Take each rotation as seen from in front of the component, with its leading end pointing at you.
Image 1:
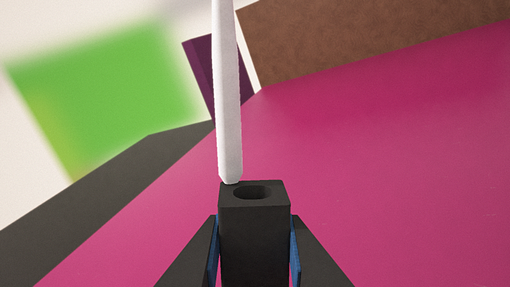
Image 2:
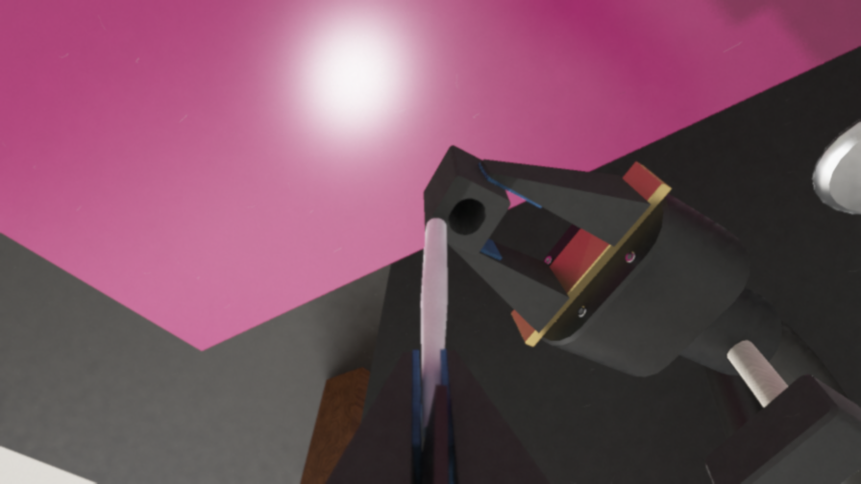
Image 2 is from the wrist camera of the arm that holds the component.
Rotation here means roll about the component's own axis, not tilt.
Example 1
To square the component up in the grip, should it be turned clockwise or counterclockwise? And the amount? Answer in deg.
clockwise, 10.1 degrees
